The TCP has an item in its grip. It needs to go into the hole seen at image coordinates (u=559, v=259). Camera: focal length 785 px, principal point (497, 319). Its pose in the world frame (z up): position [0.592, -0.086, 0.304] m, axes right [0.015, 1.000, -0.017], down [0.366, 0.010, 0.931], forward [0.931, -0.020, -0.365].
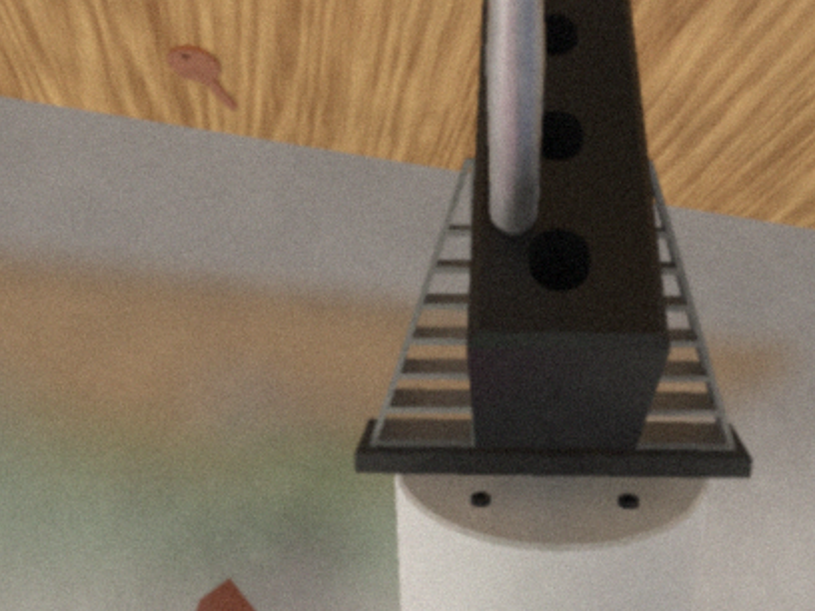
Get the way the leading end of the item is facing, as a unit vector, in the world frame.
[0.98, 0.00, 0.19]
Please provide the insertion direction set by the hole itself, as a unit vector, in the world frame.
[0.98, 0.00, 0.19]
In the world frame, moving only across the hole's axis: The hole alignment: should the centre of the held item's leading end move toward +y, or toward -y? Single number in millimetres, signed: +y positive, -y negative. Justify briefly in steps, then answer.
Move to the right ≈ 9.1 mm, along [-0.01, 1.00, 0.04]
Move away from the viewer ≈ -8.3 mm, along [0.19, 0.05, -0.98]
y: 9.1 × 1.0 + -8.3 × 0.05 = 8.7 mm
So: +8.7
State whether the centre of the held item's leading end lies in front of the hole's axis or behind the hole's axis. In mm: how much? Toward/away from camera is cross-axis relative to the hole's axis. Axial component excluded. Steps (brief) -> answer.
Leading end at (513, 220), hole at (559, 259)
Gap along the axis ≈ 0.8 mm
Pushed straight in, it lands at (513, 222)
Its miss has a component of 34.3 px away from the viewer
Scale that way ≈ 4.11 px/mm
Offset = 34.3 / 4.11 = 8.3 mm
So: behind, 8.3 mm
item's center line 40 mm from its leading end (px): (515, 51)
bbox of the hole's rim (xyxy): [528, 228, 590, 291]
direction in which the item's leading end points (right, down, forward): [0.01, 0.53, 0.85]
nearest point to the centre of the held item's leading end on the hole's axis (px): (559, 256)
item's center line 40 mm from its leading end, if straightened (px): (515, 51)
